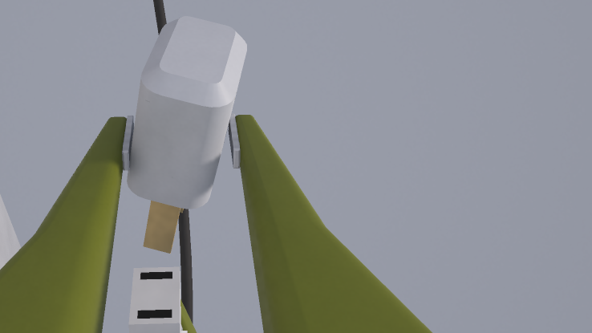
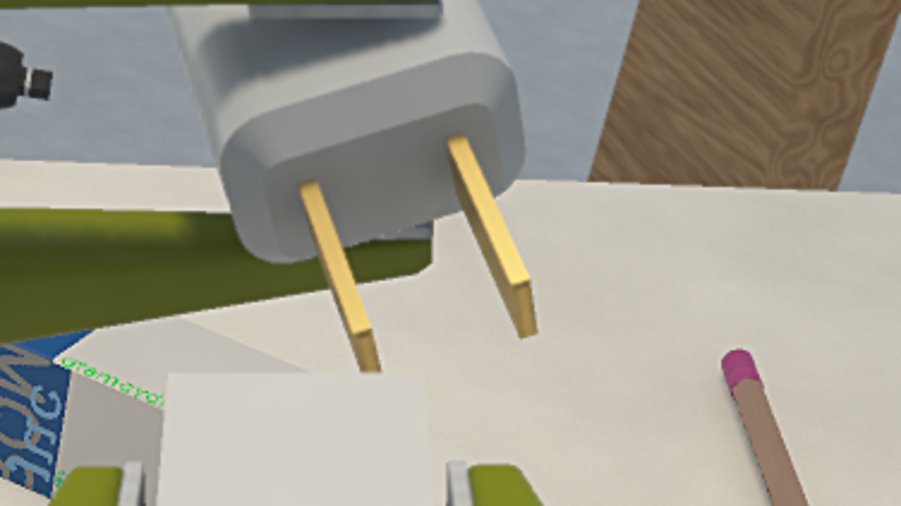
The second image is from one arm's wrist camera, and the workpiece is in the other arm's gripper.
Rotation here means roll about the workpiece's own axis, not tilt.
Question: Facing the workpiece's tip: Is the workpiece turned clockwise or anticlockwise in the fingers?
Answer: anticlockwise
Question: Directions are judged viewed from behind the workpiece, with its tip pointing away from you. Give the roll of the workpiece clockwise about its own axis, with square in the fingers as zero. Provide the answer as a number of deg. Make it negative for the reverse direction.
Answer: 13
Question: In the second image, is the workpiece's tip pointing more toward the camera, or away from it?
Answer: toward
